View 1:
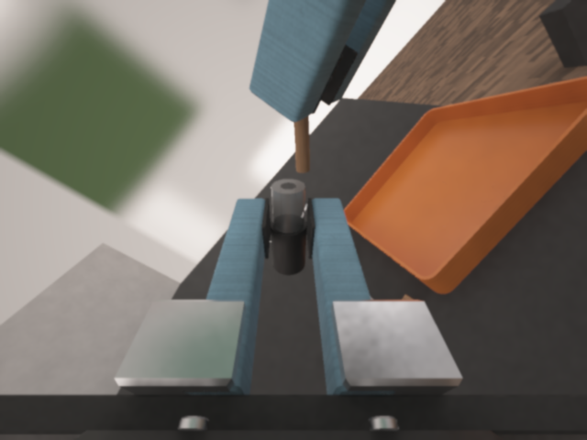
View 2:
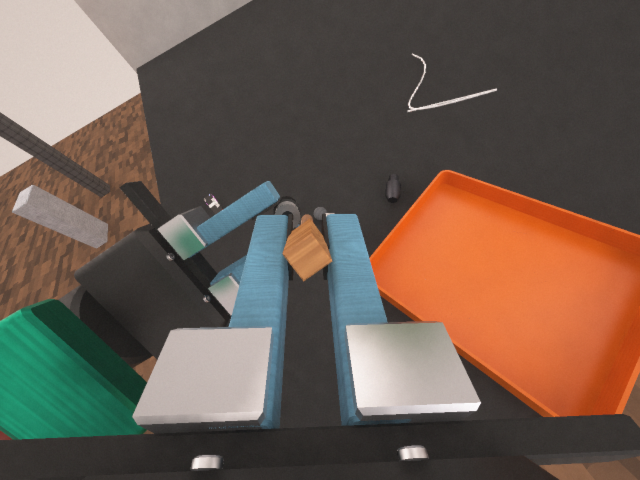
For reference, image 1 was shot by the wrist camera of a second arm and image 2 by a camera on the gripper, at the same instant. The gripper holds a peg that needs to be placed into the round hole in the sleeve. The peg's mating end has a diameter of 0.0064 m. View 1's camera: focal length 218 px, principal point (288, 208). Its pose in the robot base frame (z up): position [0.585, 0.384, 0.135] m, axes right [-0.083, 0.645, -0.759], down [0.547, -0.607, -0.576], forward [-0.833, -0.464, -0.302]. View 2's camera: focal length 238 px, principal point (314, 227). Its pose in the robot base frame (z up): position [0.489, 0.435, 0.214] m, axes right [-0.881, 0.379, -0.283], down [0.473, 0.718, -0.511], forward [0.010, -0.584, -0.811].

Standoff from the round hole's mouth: 4.0 mm
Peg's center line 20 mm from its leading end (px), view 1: (301, 124)
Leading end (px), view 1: (303, 169)
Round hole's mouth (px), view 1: (288, 185)
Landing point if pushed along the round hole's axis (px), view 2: (306, 218)
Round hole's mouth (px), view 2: (287, 217)
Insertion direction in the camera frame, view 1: [0.01, 0.85, 0.52]

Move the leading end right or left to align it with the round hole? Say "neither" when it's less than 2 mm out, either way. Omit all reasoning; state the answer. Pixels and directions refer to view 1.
Left

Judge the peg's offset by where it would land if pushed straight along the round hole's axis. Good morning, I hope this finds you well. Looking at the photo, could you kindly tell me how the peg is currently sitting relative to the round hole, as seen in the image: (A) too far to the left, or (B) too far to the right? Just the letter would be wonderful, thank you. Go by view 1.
B
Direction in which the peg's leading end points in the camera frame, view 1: [0.07, 0.81, 0.58]
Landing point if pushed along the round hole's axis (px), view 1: (302, 178)
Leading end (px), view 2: (307, 220)

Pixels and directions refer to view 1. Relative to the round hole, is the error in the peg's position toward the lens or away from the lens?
Away from the lens

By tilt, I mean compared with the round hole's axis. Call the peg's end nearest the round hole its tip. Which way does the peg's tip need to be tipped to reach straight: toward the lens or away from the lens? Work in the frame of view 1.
Toward the lens, by 4°.
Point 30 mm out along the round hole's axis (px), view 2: (288, 227)
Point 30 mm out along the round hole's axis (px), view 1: (287, 110)
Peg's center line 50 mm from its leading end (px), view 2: (307, 240)

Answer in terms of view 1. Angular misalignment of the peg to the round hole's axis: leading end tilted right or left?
Right

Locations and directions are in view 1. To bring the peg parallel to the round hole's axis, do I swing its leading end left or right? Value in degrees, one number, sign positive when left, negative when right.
4

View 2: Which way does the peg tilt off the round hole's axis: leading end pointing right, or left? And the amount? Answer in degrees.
Right, 5°
